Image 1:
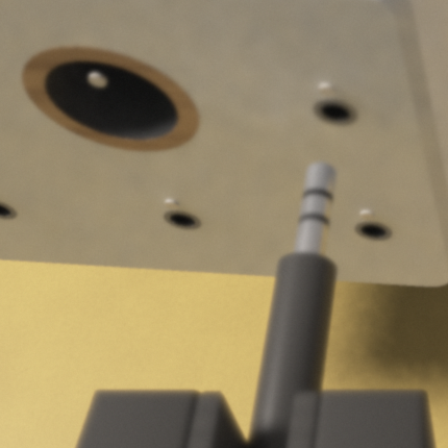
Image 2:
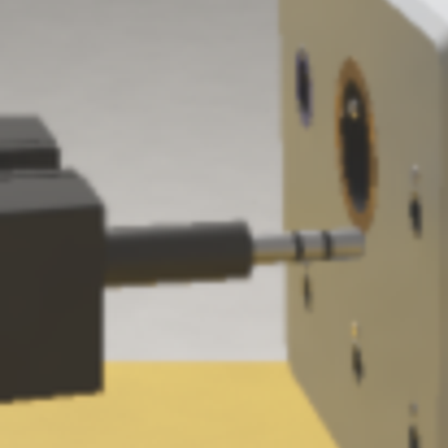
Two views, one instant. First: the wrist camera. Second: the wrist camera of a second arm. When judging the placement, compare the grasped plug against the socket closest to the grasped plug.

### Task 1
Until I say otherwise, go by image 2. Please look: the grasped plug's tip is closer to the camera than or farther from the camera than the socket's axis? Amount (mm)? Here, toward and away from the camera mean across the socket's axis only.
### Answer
2 mm farther
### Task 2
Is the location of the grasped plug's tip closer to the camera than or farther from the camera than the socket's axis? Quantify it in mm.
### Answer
2 mm farther
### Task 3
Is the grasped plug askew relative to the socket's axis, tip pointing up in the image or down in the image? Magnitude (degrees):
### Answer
1.0 degrees down
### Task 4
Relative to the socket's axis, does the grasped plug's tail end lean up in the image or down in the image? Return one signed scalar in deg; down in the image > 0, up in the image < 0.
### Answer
-1.0
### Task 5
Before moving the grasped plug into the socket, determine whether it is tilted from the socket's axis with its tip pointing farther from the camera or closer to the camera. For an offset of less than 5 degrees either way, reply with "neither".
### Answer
Farther
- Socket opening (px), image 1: (335, 112)
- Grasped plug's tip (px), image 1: (322, 168)
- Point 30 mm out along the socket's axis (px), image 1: (279, 339)
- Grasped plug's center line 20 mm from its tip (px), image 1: (300, 314)
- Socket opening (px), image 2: (416, 215)
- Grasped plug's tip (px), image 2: (362, 243)
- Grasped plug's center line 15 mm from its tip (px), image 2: (236, 250)
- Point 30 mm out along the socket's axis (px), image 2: (156, 234)
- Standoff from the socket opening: 6 mm
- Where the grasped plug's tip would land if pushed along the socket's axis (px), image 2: (413, 239)
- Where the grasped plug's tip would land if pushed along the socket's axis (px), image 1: (332, 127)
